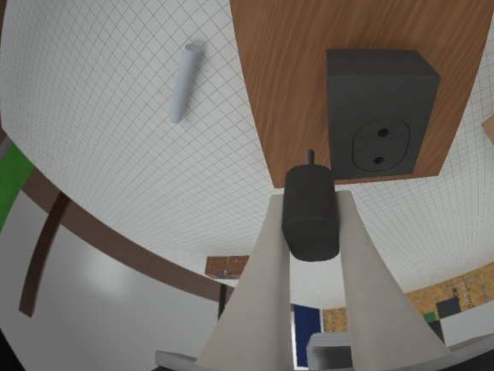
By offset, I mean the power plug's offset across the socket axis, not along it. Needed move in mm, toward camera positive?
3.1 mm

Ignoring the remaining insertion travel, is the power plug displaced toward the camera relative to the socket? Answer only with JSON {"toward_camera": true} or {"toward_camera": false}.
{"toward_camera": false}

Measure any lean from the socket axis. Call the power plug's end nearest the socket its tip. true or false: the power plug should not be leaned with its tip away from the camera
true

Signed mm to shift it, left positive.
-36.2 mm

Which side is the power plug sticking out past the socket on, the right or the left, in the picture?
left
